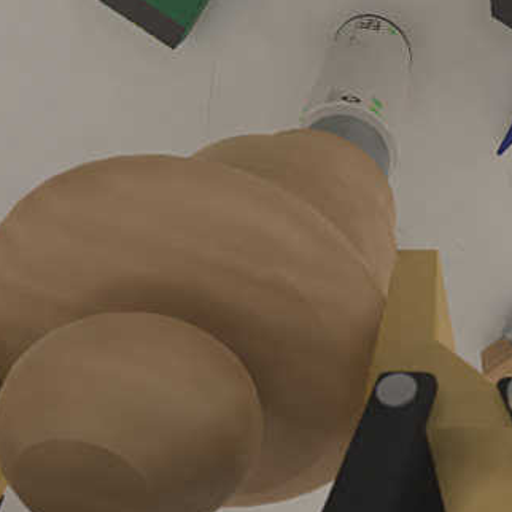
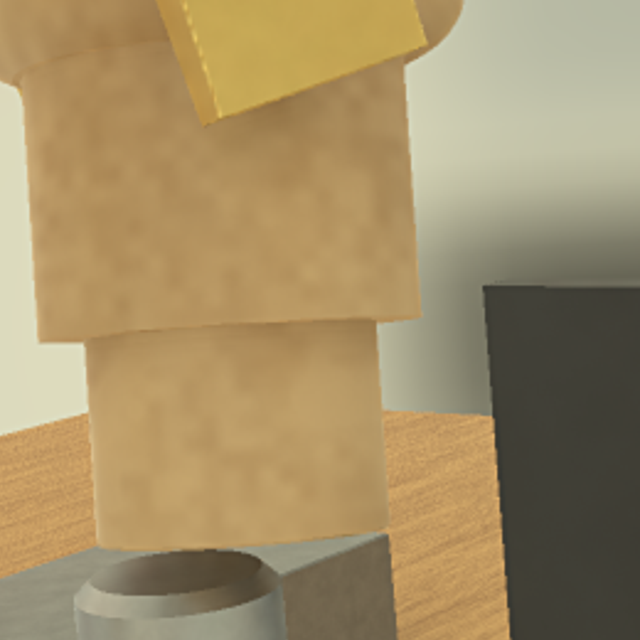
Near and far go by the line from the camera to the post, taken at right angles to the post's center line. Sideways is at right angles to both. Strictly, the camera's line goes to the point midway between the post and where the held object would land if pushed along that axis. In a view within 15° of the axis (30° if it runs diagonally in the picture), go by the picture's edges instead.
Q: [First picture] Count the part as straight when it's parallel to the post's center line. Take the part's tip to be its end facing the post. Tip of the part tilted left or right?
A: Right
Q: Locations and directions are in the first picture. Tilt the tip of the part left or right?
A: Left
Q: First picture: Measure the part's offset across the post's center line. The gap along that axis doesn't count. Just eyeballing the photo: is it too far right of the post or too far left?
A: It's too far left.
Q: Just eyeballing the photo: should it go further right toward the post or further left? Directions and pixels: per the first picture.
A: It should go further right.
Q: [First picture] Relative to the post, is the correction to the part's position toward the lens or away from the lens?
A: Away from the lens
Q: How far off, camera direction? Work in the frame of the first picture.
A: 7.4 mm too close to the camera.
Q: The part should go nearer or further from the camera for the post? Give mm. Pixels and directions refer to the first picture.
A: Further, 7.4 mm.
